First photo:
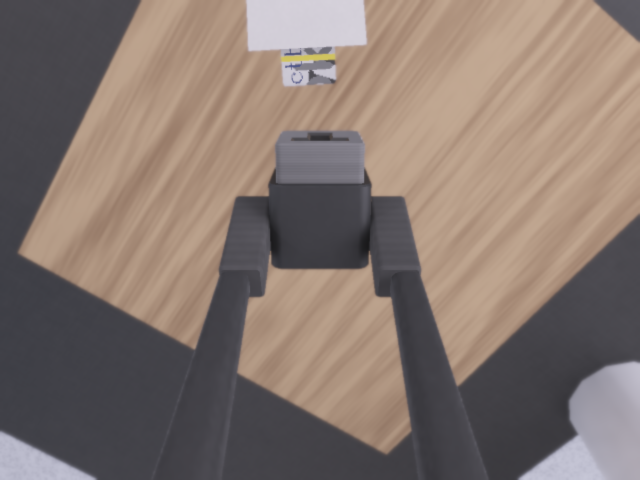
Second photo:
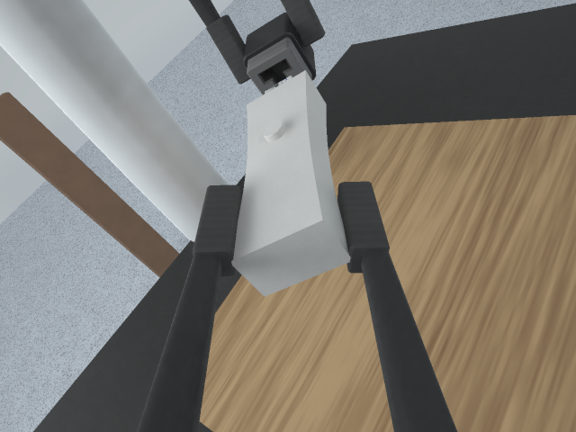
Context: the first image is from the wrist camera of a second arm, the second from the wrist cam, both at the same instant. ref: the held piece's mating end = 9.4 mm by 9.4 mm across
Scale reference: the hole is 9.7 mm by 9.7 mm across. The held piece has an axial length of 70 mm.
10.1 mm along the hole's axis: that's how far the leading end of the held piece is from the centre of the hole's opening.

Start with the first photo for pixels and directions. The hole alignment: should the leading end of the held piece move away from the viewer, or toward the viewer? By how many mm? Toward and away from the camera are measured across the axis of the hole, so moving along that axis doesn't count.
Toward, 0.5 mm

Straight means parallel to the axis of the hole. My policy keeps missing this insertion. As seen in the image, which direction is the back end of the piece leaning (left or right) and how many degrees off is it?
Left, 3 degrees

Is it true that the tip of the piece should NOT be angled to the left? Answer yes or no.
no

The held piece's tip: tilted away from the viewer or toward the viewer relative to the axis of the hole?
Away

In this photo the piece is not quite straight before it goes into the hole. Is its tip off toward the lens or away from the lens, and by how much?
Away from the lens, 4°

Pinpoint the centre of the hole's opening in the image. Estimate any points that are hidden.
(320, 136)

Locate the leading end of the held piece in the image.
(310, 81)

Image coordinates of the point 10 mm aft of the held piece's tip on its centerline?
(306, 23)

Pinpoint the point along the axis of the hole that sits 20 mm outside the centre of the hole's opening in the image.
(320, 24)

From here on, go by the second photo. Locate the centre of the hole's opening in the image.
(280, 79)

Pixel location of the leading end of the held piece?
(286, 94)

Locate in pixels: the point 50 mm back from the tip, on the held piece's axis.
(289, 195)

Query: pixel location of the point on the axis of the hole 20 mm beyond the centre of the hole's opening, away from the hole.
(280, 114)

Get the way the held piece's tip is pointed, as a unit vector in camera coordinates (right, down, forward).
[-0.02, -0.66, 0.75]

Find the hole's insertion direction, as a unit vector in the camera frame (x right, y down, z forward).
[-0.01, -0.72, 0.69]

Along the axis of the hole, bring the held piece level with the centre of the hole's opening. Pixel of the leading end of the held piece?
(285, 78)

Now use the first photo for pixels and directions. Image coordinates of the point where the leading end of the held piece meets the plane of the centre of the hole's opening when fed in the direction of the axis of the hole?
(310, 136)

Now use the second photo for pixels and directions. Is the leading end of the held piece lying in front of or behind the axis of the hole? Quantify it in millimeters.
In front, 0.6 mm
